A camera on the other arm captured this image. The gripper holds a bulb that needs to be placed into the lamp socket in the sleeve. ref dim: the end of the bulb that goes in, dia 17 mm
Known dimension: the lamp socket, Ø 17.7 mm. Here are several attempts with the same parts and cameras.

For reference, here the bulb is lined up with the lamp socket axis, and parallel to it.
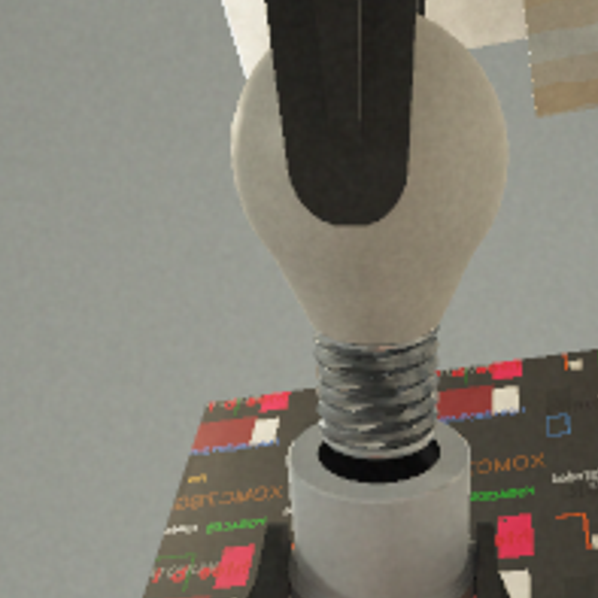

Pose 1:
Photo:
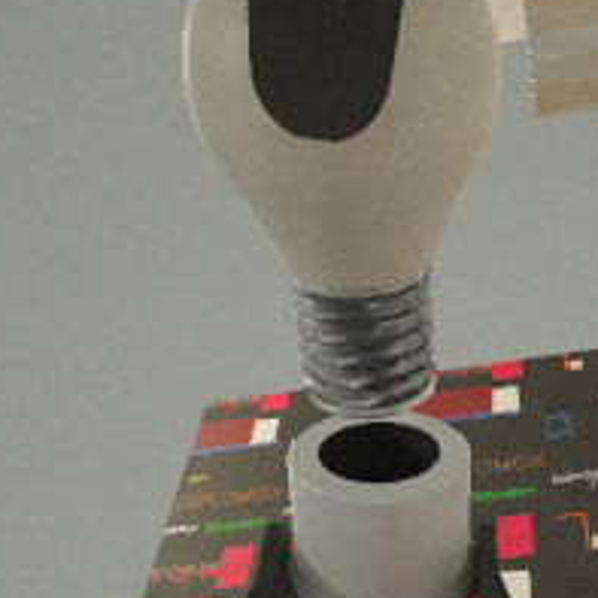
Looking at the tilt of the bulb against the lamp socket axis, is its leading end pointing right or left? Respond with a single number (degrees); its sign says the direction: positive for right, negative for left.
+2.9
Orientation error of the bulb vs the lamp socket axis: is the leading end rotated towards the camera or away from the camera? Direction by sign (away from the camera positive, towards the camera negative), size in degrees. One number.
+2.6
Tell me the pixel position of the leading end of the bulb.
(371, 388)

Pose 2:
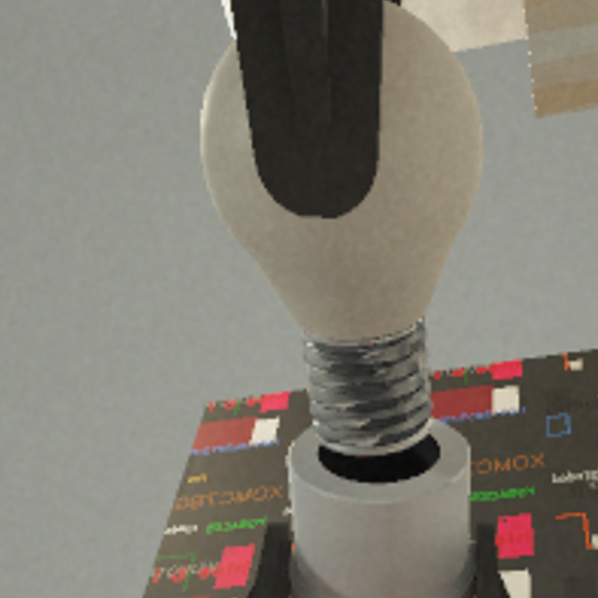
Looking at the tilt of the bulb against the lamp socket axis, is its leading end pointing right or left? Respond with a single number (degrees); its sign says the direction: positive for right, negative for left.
+3.9
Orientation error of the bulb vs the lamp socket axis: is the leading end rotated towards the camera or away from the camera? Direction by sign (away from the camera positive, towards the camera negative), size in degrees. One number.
+0.1
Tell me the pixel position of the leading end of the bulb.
(374, 428)

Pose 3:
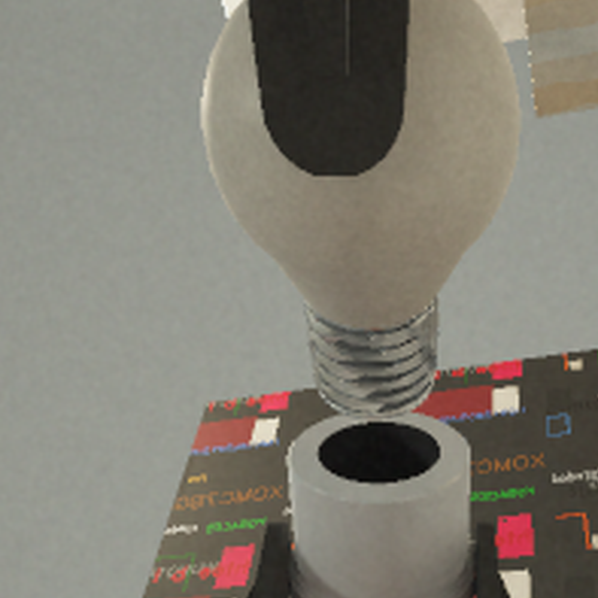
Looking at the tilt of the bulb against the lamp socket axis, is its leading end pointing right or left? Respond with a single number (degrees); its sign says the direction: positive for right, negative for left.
+0.7
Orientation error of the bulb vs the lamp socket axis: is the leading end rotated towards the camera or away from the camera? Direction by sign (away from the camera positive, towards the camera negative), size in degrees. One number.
+20.4
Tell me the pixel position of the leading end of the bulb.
(375, 377)

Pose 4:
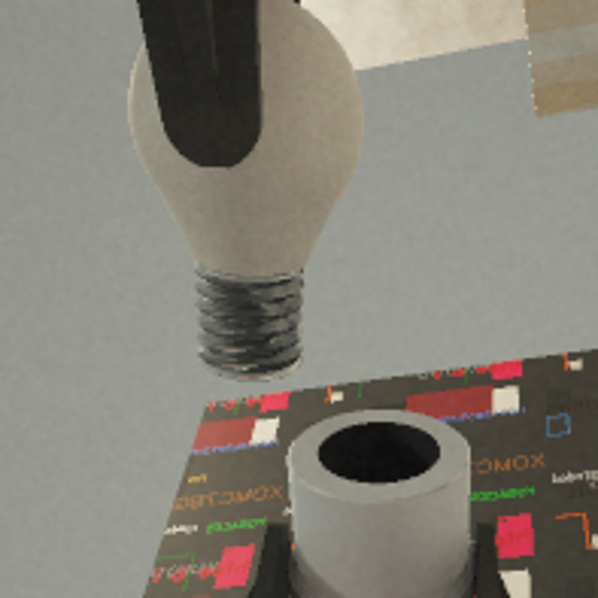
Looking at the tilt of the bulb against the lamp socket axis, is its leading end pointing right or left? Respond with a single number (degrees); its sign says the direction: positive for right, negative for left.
-5.4
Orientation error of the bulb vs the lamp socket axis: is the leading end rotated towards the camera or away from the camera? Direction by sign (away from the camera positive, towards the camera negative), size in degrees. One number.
-1.7
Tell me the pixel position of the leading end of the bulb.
(250, 361)

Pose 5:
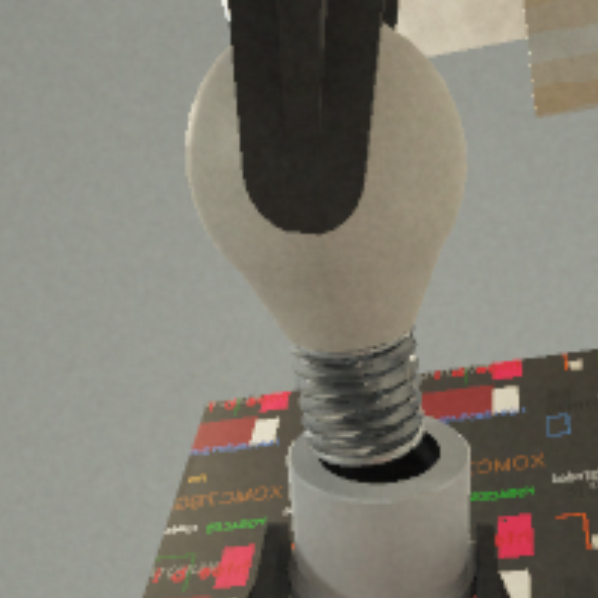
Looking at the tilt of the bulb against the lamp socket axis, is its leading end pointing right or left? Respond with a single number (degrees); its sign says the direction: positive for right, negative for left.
+5.1
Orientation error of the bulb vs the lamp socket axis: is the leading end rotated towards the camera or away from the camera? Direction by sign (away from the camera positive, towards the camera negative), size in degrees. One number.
-0.3
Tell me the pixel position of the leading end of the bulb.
(366, 437)

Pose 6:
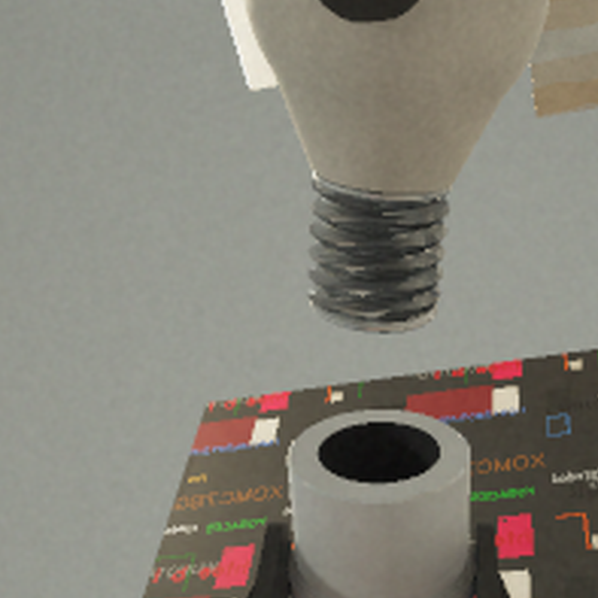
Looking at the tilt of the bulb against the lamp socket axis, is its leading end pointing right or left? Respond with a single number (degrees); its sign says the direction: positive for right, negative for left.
-5.6
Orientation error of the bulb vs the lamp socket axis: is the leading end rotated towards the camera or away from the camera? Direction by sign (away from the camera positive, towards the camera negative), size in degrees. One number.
+0.6
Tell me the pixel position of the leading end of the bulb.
(373, 308)

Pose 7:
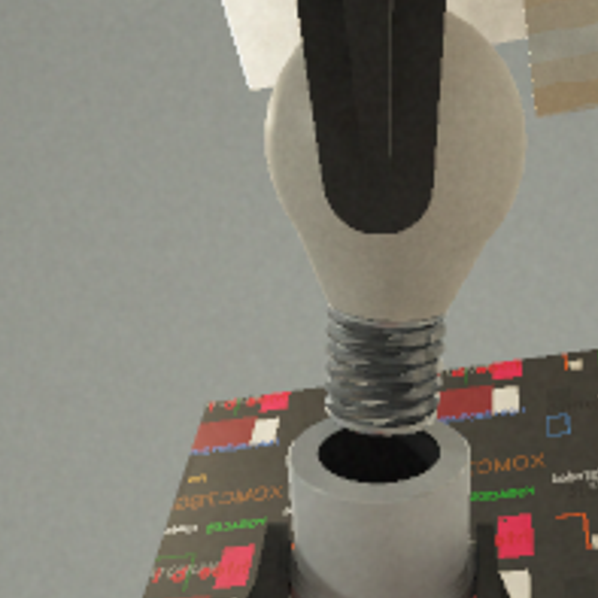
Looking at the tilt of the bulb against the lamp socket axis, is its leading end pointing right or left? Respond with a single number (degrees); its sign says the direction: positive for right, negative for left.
-4.3
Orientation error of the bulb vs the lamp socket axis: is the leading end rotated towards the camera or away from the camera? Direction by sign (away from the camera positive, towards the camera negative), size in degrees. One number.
-3.1
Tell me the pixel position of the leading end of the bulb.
(381, 413)
